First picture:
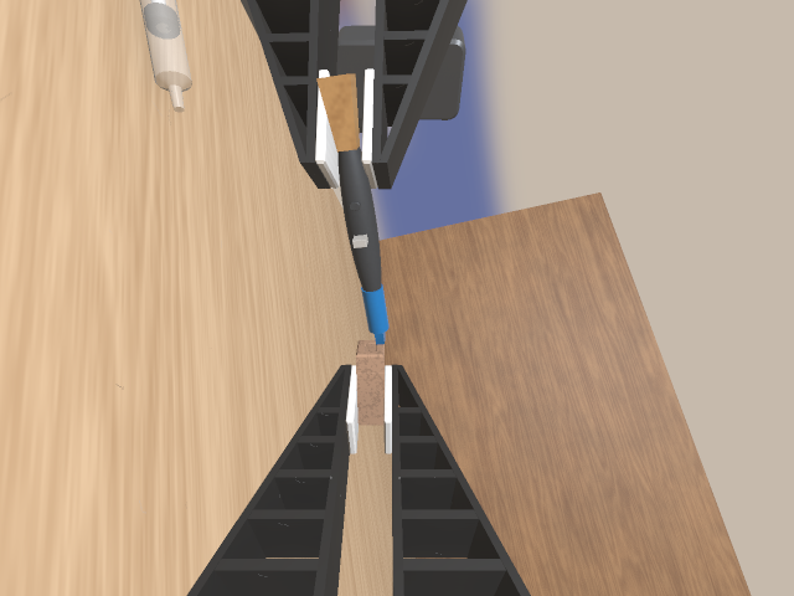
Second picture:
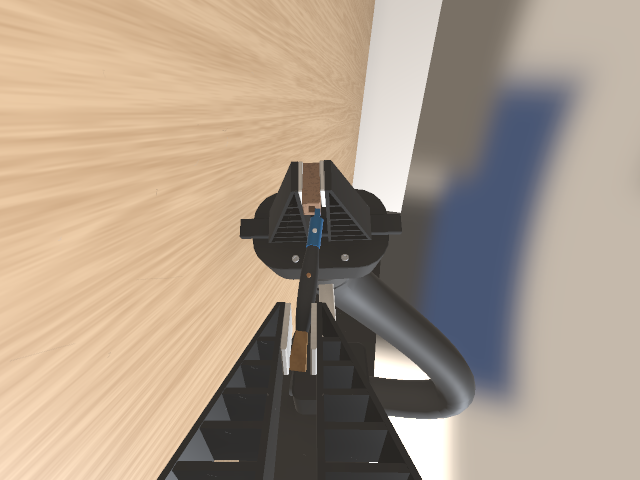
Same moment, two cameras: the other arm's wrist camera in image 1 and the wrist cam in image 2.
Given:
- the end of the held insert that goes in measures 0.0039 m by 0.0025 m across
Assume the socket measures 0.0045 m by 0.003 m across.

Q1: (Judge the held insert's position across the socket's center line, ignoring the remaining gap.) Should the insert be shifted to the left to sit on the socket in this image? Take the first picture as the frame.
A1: Yes
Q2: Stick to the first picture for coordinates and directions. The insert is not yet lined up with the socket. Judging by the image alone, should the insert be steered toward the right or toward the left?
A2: Toward the left
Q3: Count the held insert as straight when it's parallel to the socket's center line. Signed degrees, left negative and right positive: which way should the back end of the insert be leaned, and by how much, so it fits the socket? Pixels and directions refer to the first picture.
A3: +7°
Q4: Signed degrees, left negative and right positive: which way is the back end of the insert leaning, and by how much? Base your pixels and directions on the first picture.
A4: -7°
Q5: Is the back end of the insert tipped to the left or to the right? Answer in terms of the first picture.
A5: left
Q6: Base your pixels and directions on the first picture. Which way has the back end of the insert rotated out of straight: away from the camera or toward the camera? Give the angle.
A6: Toward the camera, 8°
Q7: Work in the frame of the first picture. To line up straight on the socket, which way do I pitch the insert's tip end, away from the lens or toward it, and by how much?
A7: Toward the lens, 8°
